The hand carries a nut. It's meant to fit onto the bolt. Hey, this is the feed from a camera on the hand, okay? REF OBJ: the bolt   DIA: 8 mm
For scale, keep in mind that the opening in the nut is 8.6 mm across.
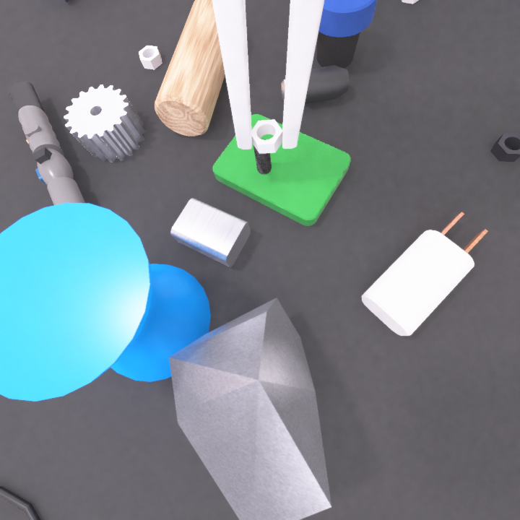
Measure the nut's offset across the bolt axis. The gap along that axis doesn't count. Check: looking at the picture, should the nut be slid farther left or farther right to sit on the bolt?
Farther left

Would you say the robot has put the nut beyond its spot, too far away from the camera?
No
